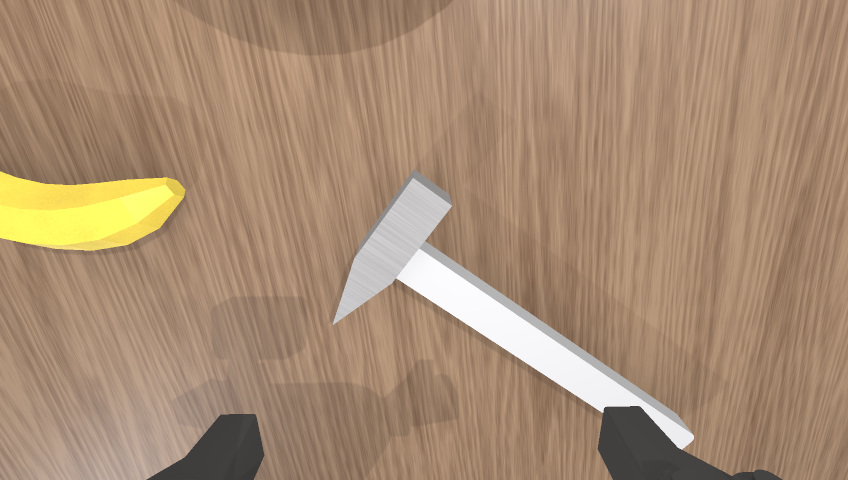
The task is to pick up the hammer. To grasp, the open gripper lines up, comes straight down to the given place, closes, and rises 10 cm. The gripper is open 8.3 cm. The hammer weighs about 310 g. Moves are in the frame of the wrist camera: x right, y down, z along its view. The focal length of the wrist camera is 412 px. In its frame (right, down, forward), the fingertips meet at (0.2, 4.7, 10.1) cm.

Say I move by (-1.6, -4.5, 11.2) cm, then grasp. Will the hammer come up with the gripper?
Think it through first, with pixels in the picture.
Open fingertips: (314, 245) and (475, 242)
Their height above the table: 0.8 cm
Way in: clear.
The fingers overlap it by 1.5 cm from their tips.
Width at the pads: 4.2 cm
Once gripped, the pads press on it about 30° from head-on.
Weight: about 310 g
Center of mass: (415, 258), 1.1 cm horizontally from the middle of where it's gripped
The pads can hold that.
Answer: Yes.

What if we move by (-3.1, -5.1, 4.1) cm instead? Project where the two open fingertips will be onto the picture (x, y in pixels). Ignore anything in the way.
(217, 230) and (458, 225)

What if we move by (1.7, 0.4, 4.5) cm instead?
(359, 387) and (594, 382)

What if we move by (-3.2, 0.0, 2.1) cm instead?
(178, 402) and (460, 396)

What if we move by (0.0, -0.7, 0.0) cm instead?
(260, 408) and (600, 401)

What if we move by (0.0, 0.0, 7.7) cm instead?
(331, 351) and (523, 347)

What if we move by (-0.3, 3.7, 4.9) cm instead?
(306, 472) and (534, 467)
